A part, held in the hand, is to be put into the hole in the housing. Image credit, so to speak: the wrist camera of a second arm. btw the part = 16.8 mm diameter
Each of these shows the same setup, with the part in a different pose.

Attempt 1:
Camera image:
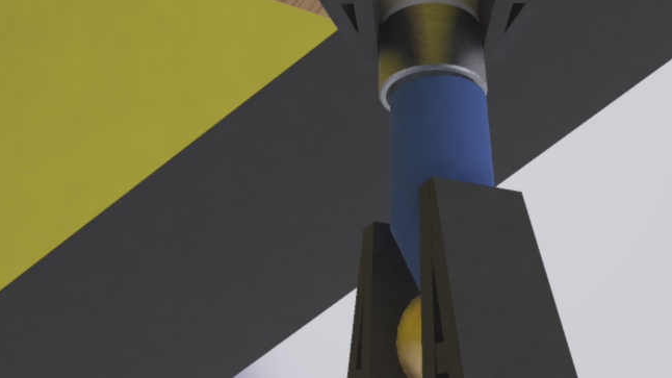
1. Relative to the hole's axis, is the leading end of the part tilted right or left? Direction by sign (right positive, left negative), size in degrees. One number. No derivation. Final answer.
0.5

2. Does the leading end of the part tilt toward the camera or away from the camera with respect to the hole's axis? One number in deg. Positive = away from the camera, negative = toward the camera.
-0.2

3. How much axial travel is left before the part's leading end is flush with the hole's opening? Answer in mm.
5 mm

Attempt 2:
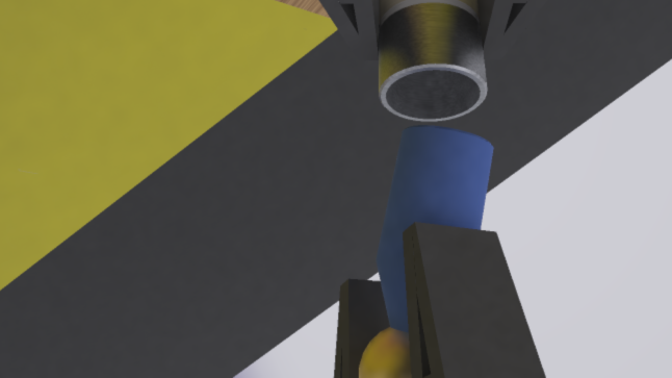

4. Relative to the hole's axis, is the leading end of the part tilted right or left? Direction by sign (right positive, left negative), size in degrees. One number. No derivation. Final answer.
13.7

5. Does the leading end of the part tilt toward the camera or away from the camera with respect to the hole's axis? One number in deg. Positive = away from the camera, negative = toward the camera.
-13.5

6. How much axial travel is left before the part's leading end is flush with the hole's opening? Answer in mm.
9 mm

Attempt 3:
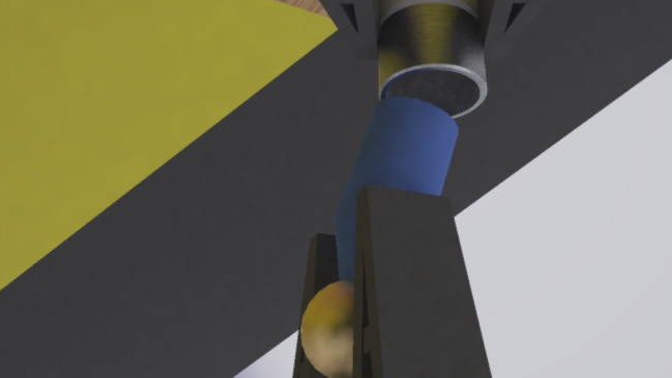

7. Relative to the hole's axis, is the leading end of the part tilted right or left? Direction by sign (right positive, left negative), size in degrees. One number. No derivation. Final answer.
18.1

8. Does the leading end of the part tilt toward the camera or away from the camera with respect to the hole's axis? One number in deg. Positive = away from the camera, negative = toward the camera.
-0.7

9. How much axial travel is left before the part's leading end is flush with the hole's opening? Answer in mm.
3 mm

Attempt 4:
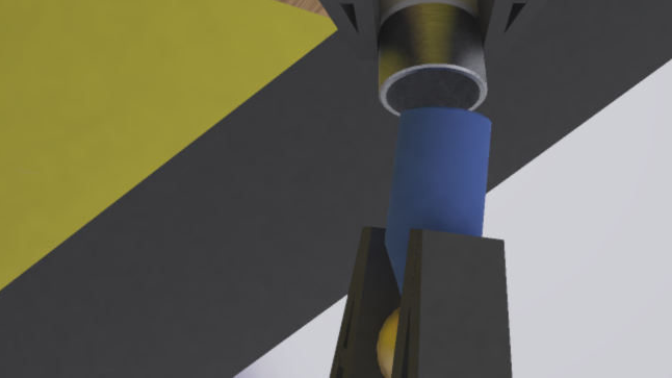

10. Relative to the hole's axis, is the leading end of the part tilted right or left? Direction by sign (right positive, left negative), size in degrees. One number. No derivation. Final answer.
9.2

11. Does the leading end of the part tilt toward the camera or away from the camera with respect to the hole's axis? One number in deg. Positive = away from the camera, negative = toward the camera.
-16.3

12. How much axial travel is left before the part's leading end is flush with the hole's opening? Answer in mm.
5 mm

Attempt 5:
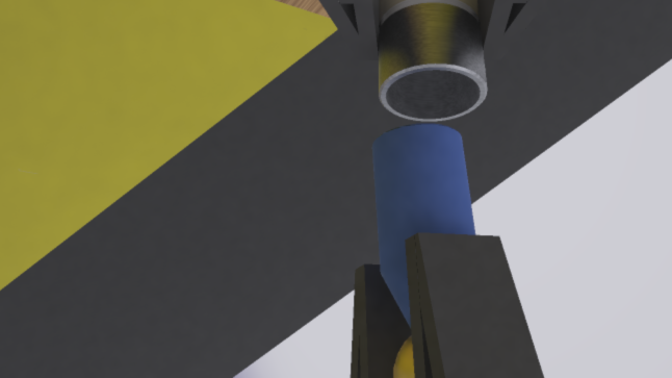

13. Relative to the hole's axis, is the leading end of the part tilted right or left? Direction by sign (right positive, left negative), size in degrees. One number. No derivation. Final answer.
-3.6

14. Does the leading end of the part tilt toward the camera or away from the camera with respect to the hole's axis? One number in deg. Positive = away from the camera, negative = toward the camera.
-3.6

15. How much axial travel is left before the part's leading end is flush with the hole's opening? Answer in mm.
8 mm

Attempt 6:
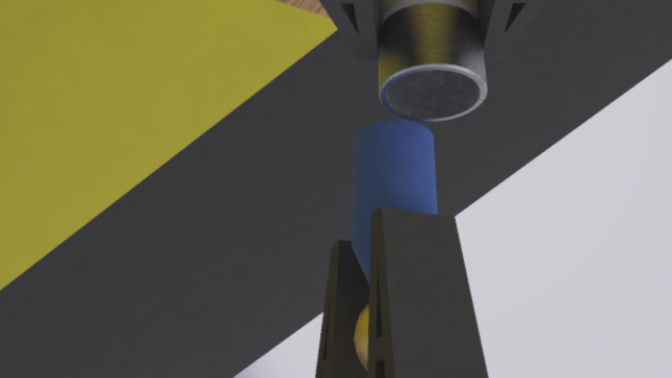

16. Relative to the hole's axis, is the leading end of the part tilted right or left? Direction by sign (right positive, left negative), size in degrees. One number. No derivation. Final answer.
0.0

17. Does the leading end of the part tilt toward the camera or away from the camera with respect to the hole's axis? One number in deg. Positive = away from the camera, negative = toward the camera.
0.0

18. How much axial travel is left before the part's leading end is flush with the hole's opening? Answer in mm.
0 mm

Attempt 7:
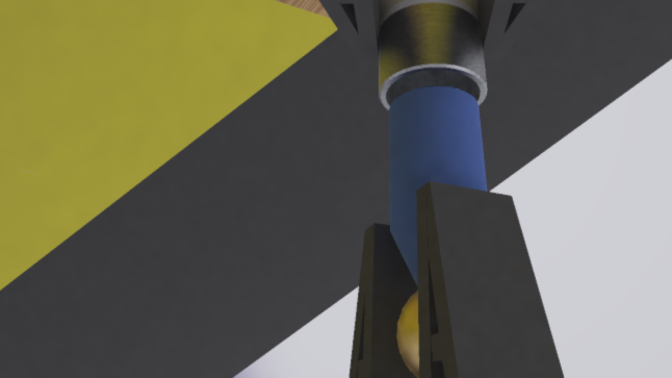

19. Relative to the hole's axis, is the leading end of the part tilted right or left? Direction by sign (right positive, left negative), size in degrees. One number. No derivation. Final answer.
0.0

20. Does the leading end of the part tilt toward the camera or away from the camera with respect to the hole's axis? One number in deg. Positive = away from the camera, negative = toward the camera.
0.0

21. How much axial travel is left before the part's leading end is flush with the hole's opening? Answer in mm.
3 mm

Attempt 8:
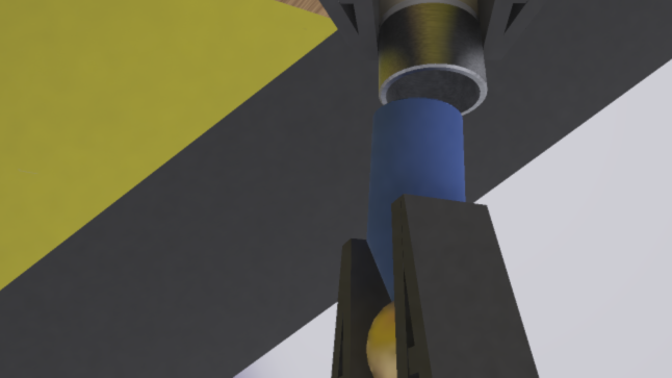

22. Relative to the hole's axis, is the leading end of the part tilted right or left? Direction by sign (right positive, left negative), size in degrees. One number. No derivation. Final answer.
2.4

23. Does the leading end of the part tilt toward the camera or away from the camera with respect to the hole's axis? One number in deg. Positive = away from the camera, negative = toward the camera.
-0.9

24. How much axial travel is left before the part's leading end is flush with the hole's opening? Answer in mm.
4 mm
